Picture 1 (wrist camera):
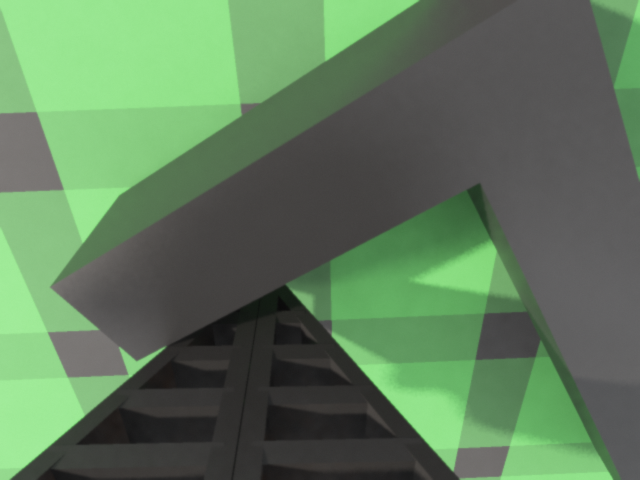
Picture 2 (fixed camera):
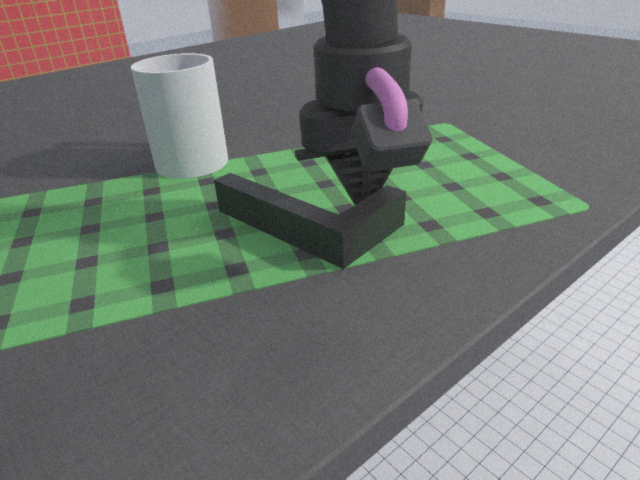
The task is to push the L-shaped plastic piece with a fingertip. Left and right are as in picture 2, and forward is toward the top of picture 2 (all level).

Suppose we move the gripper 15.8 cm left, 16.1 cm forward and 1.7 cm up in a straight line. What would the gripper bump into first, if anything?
The mug
